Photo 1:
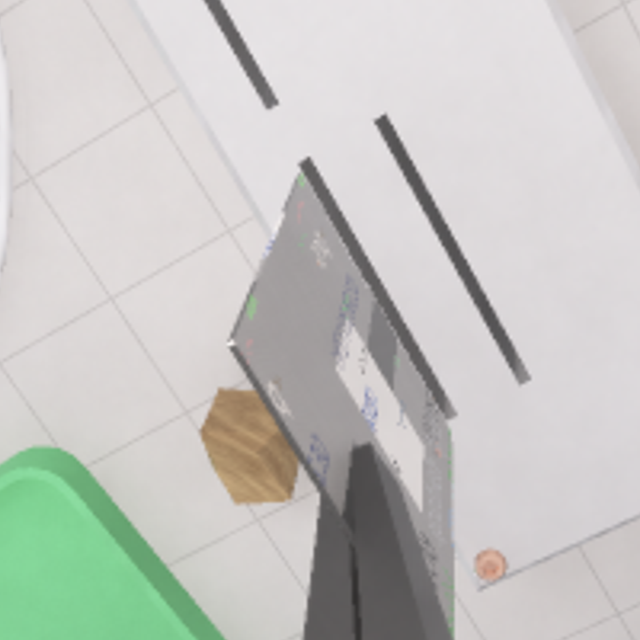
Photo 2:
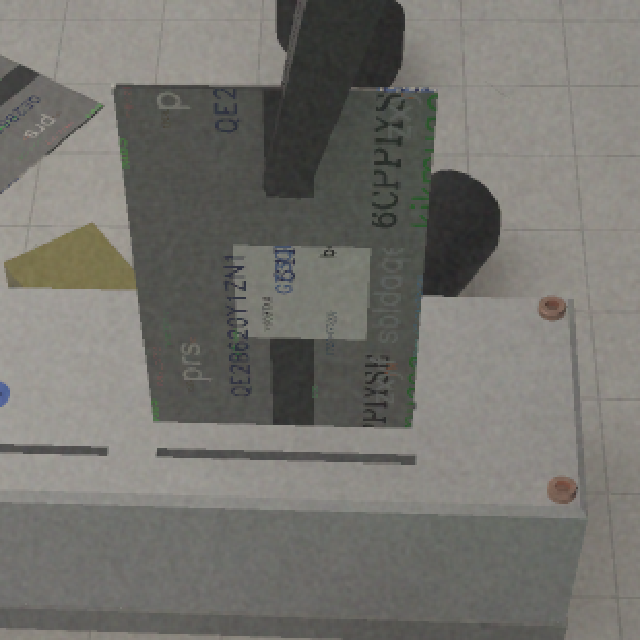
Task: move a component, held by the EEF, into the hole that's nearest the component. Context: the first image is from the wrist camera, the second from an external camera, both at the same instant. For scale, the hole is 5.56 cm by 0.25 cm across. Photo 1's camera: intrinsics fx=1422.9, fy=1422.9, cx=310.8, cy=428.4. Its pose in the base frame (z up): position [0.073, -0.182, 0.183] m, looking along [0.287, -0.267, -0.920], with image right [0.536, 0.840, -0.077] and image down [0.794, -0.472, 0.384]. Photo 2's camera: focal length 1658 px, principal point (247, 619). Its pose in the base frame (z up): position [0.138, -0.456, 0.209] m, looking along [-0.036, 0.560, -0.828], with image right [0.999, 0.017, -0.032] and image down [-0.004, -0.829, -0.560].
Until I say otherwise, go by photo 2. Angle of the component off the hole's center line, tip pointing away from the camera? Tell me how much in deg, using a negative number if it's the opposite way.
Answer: 1
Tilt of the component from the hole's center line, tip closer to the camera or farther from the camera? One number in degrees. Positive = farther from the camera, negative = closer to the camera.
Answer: 1
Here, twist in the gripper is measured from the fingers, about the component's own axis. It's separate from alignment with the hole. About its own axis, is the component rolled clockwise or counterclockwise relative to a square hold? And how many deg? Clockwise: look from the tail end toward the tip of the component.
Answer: 0 deg
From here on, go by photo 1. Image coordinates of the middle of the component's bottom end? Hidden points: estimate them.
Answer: (377, 307)
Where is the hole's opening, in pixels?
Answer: (380, 293)
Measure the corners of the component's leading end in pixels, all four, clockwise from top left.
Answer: (301, 181), (305, 178), (448, 425), (443, 428)
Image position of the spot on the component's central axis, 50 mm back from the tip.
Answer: (362, 416)
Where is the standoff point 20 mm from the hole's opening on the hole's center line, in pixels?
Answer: (376, 328)
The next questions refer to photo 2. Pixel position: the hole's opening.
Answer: (285, 456)
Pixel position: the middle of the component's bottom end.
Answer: (281, 424)
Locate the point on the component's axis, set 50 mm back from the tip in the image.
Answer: (277, 247)
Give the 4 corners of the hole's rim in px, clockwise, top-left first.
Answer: (157, 448), (416, 455), (416, 464), (155, 457)
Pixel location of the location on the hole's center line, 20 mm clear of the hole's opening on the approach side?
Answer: (284, 393)
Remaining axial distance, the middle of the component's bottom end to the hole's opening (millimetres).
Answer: 10.3 mm
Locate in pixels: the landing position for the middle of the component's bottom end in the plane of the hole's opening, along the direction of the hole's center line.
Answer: (282, 455)
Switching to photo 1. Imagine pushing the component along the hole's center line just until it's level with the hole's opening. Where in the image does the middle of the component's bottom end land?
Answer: (378, 290)
